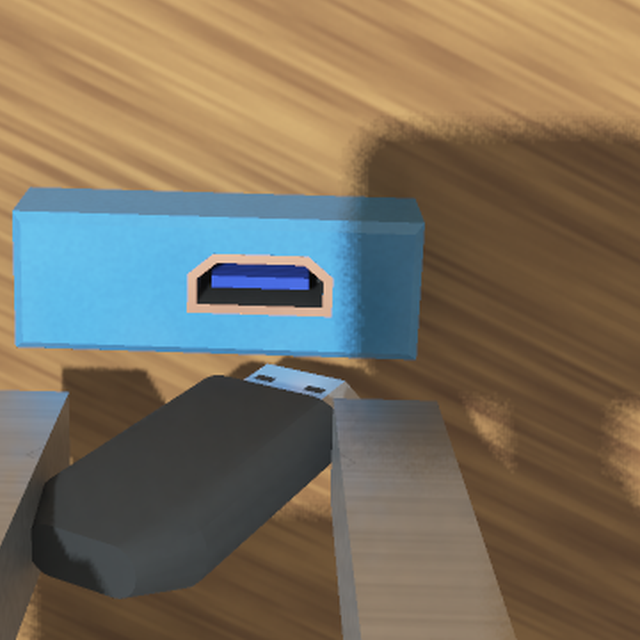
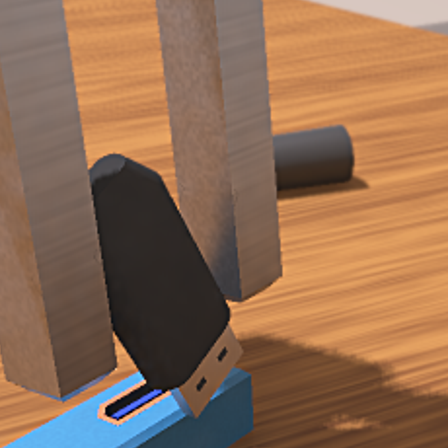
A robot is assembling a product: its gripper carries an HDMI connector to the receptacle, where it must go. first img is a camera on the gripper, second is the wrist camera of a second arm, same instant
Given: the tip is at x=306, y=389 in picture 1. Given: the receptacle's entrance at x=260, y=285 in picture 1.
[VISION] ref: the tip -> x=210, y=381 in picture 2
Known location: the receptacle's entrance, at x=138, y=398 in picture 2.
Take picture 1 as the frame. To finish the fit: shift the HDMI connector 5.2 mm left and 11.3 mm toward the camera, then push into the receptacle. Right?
Not yet. Swing the HDMI connector's back end 27° right, pivoting on its tip. Then make that move, and push it straight in.
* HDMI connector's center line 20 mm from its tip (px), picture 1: x=218, y=456
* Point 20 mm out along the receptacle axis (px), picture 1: x=256, y=349
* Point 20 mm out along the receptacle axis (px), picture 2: x=126, y=286
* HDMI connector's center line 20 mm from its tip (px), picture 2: x=162, y=300
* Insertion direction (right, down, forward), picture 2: [0.04, 0.88, 0.46]
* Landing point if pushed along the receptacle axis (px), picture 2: x=211, y=403
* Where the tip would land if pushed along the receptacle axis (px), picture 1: x=305, y=376
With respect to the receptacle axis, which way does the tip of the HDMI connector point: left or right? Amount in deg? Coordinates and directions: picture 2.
Right, 19°
